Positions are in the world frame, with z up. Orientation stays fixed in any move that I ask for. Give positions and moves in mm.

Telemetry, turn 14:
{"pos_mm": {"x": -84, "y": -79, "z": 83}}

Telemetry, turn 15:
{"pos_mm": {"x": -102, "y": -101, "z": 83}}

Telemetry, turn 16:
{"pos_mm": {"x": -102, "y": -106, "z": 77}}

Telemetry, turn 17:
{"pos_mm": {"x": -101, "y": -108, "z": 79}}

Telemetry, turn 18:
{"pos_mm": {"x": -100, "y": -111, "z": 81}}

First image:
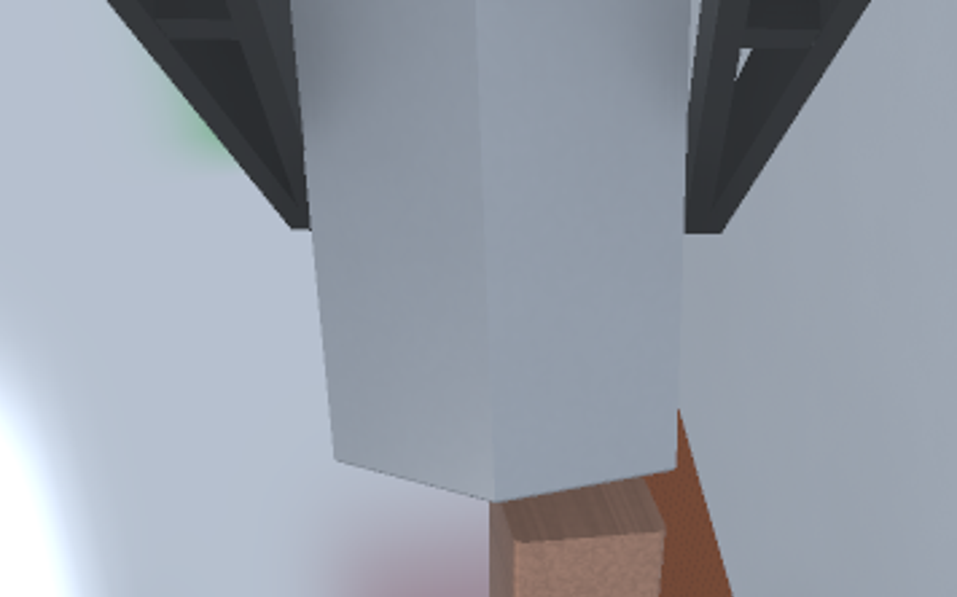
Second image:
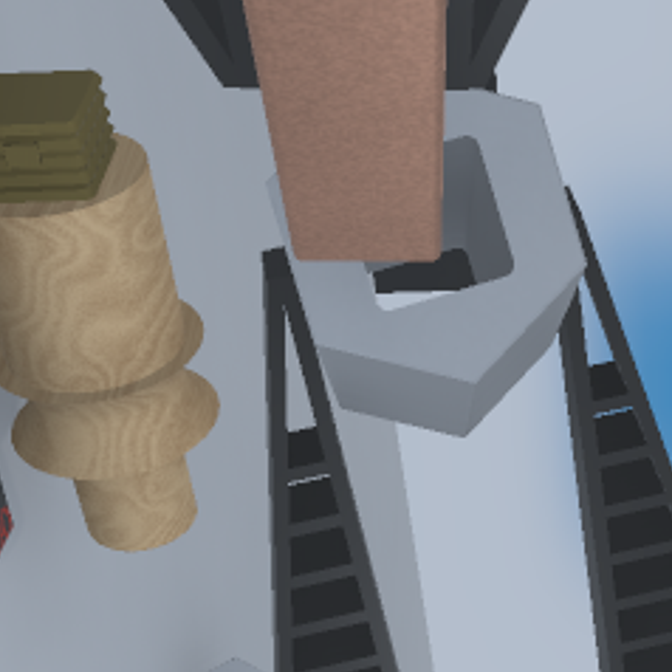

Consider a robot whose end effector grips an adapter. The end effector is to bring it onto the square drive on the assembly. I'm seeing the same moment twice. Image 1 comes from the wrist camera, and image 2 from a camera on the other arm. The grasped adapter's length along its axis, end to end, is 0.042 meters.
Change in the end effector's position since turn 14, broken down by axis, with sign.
{"x": -16, "y": -32, "z": -2}
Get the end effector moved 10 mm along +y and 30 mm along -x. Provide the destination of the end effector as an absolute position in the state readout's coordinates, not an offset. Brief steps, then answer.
Now at {"x": -100, "y": -111, "z": 81}
Move by {"x": -30, "y": 10, "z": 0}
x: -100 - 30 = -130
y: -111 + 10 = -101
z: 81 + 0 = 81
Answer: {"x": -130, "y": -101, "z": 81}
